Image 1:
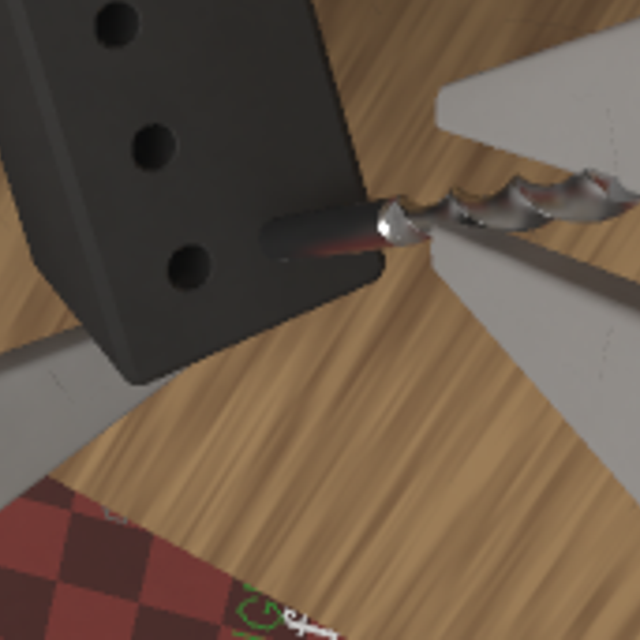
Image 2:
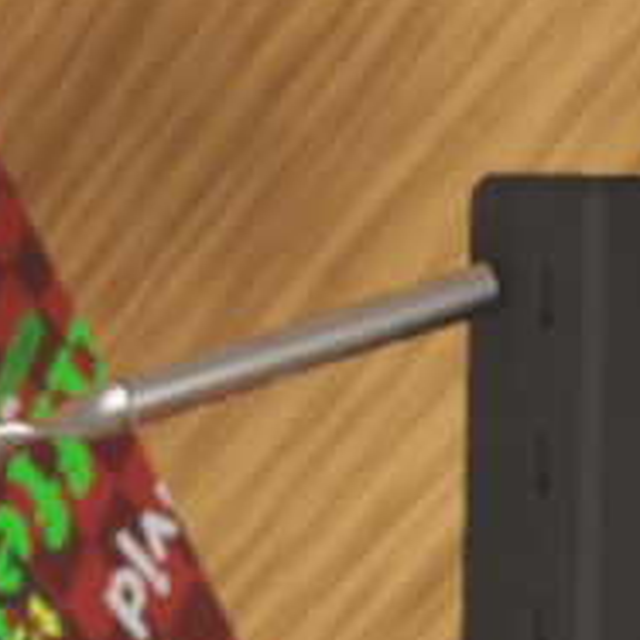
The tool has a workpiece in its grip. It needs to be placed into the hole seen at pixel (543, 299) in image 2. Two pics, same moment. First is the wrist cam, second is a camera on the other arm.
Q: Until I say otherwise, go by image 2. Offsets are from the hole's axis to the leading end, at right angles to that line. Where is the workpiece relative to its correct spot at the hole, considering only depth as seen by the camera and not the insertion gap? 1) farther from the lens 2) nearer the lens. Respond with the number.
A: 1
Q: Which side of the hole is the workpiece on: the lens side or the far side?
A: the far side
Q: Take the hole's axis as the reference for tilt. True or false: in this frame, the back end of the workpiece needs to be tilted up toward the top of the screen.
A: True
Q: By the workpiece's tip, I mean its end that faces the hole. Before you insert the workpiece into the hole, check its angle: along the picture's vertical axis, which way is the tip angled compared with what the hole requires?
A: Up
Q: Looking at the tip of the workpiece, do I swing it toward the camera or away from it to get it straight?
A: Away
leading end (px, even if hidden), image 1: [277, 239]
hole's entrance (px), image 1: [191, 268]
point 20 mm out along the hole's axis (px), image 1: [265, 338]
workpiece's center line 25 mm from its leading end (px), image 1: [383, 223]
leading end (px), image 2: [497, 284]
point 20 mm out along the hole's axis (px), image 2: [274, 300]
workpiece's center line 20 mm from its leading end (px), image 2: [248, 364]
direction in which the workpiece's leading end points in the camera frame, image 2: [0.93, -0.27, 0.24]
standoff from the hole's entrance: 0.7 mm
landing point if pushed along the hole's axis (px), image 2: [505, 284]
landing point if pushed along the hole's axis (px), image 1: [274, 237]
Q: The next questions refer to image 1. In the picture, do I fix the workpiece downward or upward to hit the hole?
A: Fix it downward in the picture.
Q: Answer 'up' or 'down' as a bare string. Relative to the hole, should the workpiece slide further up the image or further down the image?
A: down
